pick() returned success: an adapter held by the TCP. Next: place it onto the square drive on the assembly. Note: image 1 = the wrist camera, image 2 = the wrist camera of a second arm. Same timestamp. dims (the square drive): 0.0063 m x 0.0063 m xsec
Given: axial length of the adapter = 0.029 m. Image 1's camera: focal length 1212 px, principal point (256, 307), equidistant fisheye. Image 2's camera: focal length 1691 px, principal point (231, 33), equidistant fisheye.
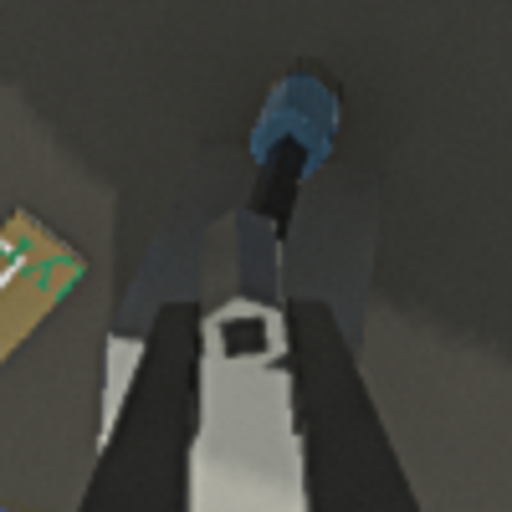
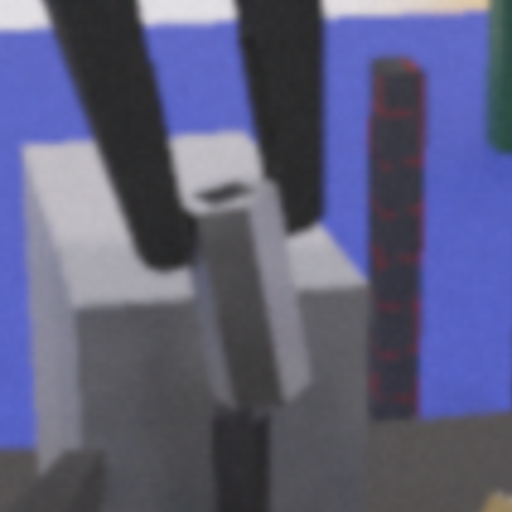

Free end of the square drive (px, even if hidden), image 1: (256, 249)
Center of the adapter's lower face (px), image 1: (242, 241)
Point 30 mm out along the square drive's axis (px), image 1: (226, 344)
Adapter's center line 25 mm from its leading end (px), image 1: (243, 322)
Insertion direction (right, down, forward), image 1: [0.15, -0.51, 0.85]
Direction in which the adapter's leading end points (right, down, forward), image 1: [-0.02, -0.53, 0.85]
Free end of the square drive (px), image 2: (241, 402)
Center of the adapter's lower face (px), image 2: (262, 389)
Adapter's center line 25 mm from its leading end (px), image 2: (230, 220)
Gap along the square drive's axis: 2.8 mm
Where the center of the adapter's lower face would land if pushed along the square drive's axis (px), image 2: (262, 408)
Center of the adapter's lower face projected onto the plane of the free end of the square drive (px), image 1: (245, 233)
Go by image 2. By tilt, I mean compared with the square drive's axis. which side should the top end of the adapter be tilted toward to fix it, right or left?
right
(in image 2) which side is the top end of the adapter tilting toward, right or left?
left
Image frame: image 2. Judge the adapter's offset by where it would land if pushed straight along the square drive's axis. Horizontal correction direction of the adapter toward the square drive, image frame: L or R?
L
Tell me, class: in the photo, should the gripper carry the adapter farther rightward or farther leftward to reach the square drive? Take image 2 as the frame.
It should carry it farther leftward.
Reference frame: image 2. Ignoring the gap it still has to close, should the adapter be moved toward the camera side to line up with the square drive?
No
